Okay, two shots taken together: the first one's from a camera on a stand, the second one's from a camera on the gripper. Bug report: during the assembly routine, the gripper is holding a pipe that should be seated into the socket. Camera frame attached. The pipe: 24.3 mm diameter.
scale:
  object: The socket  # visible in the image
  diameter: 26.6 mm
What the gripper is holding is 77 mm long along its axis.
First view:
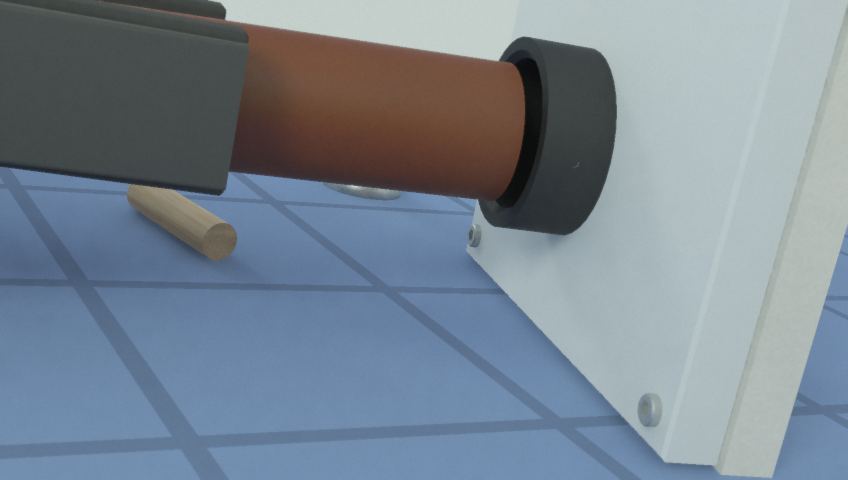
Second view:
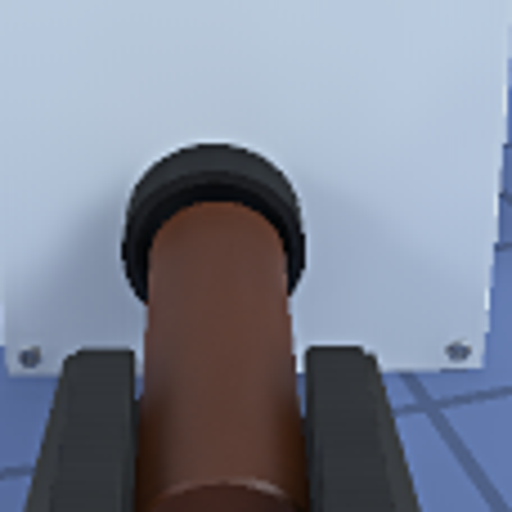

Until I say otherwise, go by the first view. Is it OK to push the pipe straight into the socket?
Yes. It's lined up and straight, so guide it straight in.
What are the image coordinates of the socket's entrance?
(508,132)
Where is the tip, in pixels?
(497,132)
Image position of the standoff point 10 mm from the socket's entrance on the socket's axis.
(455,124)
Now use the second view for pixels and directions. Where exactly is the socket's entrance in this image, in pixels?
(213,254)
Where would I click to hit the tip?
(217,261)
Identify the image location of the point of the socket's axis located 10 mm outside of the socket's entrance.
(214,281)
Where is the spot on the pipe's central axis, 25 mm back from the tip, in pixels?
(218,336)
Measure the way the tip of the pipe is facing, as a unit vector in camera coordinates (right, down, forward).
[-0.01, -0.43, 0.90]
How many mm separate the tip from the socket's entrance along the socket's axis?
2.2 mm
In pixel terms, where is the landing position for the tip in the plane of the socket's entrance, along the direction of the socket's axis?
(217,255)
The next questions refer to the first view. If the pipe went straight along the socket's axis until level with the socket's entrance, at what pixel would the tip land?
(509,133)
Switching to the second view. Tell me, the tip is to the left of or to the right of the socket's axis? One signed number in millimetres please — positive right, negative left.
0.6
